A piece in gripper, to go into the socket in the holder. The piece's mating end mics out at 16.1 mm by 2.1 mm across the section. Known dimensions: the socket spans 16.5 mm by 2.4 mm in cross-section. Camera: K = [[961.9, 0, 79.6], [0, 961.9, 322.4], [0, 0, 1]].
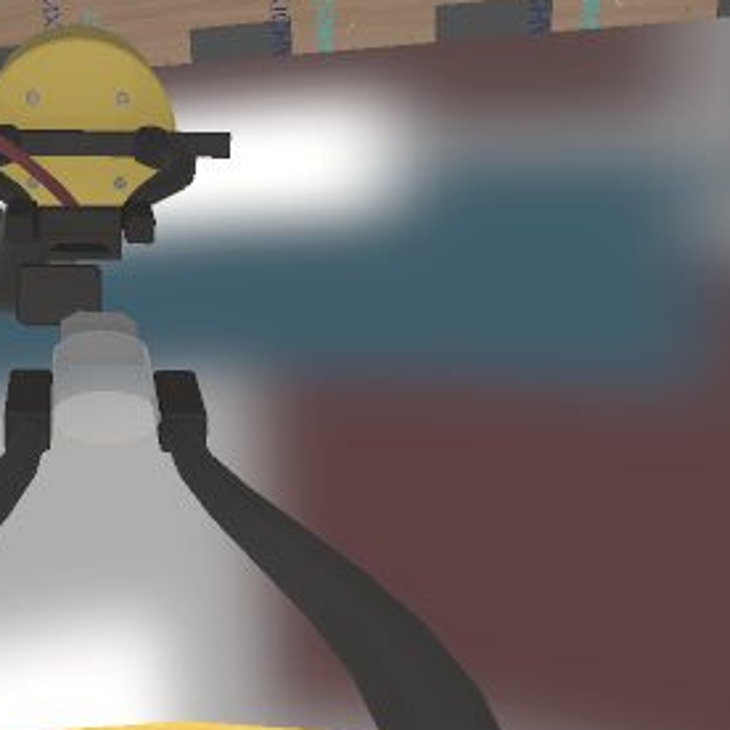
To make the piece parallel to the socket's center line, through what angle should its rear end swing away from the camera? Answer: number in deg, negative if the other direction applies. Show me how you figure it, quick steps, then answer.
If it were straight, the piece would be seen about 21° from end-on
It's seen about 21° from end-on
Its rear end leans 21 - 21 = 0°
=> 0

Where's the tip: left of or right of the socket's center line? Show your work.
Tip at (98, 315), socket at (80, 247)
Gap along the axis ≈ 45.4 mm
Pushed straight in, it lands at (93, 251)
Its miss has a component of 12.6 px right
Scale that way ≈ 3.86 px/mm
Offset = 12.6 / 3.86 = 3.3 mm
=> right

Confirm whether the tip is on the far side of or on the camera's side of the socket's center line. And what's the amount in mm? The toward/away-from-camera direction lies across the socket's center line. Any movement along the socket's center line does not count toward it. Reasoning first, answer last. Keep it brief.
Tip at (98, 315), socket at (80, 247)
Gap along the axis ≈ 45.4 mm
Pushed straight in, it lands at (93, 251)
Its miss has a component of 4.8 px away from the camera
Scale that way ≈ 3.69 px/mm
Offset = 4.8 / 3.69 = 1.3 mm
=> far side, 1.3 mm

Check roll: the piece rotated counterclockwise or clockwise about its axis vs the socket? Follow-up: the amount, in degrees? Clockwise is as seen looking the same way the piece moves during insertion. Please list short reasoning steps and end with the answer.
Across its tip, its midline runs from (66, 315) to (129, 315)
Matched to the socket, that would run from (66, 315) to (129, 315)
So it's rolled about 0°
=> 0°
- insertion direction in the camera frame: [-0.01, -0.37, 0.93]
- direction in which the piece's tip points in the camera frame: [-0.01, -0.37, 0.93]
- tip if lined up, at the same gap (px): (82, 310)
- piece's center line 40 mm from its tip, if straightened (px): (104, 397)
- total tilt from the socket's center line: 0°
